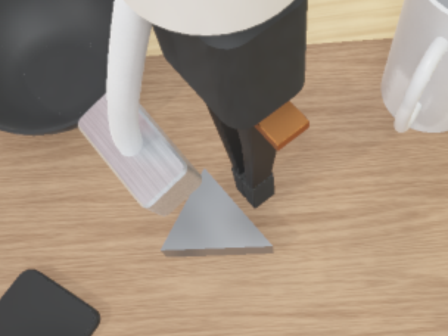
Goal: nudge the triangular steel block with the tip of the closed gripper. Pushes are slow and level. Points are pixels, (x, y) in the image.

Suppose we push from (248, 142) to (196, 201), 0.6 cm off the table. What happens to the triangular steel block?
It slides, and turns counterclockwise by about 35° (seen from above).
